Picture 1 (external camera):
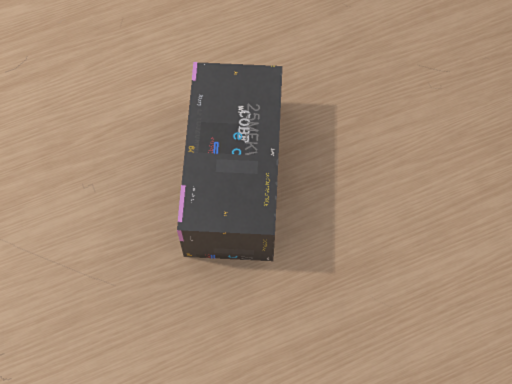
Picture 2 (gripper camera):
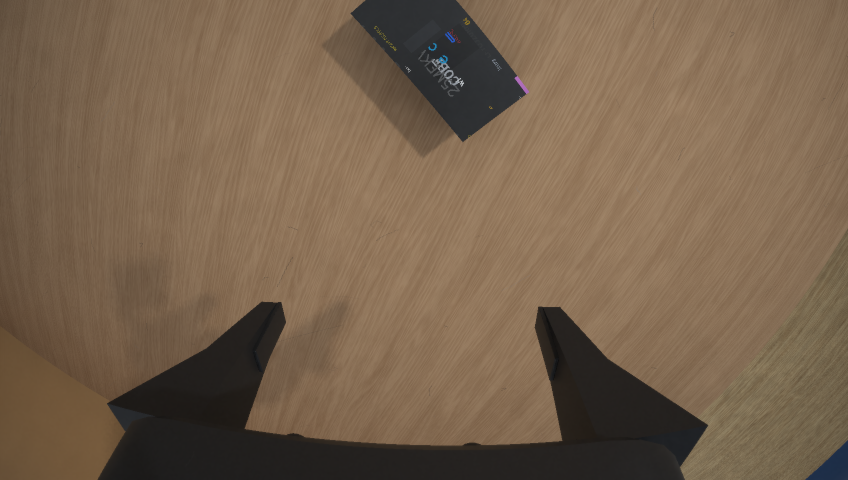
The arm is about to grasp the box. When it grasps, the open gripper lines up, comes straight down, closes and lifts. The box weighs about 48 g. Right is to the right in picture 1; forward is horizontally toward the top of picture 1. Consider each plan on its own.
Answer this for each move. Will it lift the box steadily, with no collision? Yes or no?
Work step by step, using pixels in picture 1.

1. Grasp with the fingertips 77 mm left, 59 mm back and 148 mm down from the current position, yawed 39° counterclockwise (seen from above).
Open fingertips: (129, 168) and (294, 178)
Their height above the table: 15 mm
Way in: clear.
The fingers overlap it by 25 mm from their tips.
Width at the pads: 48 mm
Once gripped, the pads press on it head-on.
Weight: about 48 g
Center of mass: (233, 161), 7 mm horizontally from the middle of where it's gripped
The pads can hold that.
Answer: Yes

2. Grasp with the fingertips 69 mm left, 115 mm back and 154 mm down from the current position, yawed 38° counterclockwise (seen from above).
Open fingertips: (141, 269) and (312, 281)
Their height above the table: 8 mm
Way in: clear.
Between the pads: nothing. They close 7 mm to the side of it.
Answer: No
